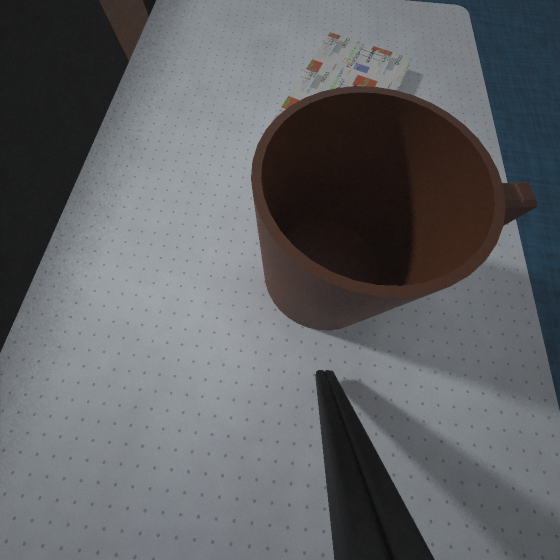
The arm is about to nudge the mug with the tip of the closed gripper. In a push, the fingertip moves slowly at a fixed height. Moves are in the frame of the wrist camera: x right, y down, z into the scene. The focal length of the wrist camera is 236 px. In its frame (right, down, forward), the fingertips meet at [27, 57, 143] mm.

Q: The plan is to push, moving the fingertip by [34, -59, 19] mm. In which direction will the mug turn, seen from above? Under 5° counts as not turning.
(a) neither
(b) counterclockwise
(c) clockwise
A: b

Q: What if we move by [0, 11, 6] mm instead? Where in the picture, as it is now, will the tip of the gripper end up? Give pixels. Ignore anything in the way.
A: [322, 387]

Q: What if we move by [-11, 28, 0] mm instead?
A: [305, 419]

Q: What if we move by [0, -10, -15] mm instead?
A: [329, 365]

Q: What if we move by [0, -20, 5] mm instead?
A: [322, 338]
